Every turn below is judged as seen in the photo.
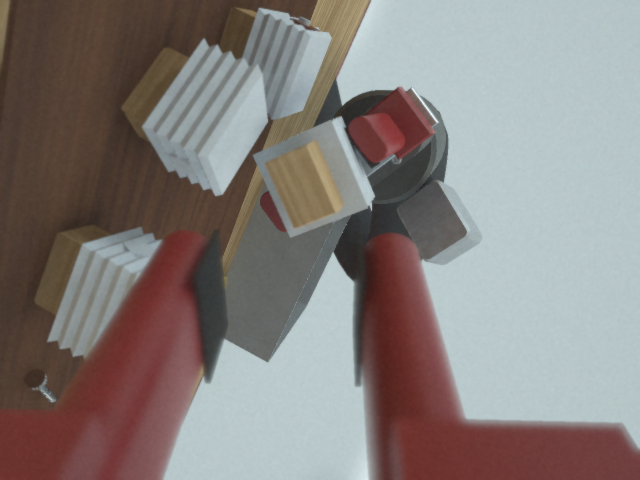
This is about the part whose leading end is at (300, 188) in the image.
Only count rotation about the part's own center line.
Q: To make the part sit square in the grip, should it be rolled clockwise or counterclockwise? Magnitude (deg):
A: Counterclockwise, 15°
